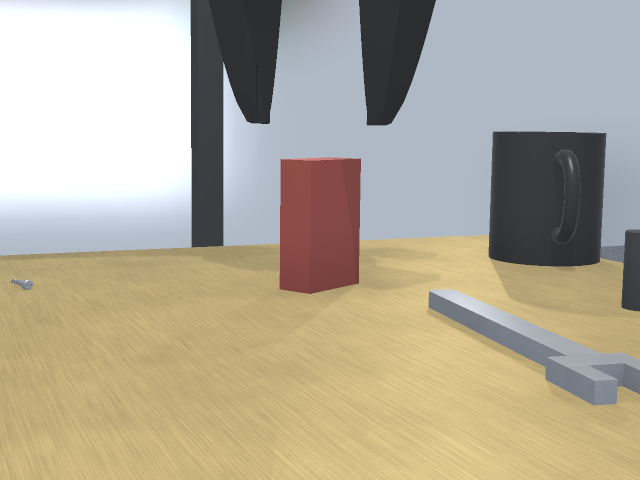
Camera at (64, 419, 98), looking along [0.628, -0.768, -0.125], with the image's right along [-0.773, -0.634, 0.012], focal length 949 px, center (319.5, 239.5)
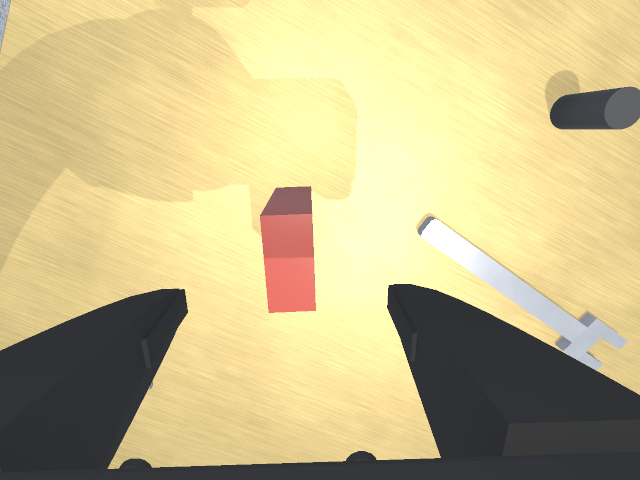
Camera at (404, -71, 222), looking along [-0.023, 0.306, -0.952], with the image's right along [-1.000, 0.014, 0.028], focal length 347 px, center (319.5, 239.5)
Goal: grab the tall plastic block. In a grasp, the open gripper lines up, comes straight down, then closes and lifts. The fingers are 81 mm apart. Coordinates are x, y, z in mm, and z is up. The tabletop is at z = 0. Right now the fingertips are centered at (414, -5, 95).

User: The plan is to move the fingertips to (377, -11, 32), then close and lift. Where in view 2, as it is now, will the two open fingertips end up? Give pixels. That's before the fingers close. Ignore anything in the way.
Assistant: (289, 237) and (429, 235)

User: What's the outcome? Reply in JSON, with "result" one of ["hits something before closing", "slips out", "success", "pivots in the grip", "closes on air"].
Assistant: {"result": "hits something before closing"}

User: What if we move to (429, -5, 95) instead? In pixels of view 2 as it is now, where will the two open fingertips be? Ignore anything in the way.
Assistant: (150, 301) and (352, 297)

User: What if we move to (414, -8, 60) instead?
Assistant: (210, 262) and (372, 259)
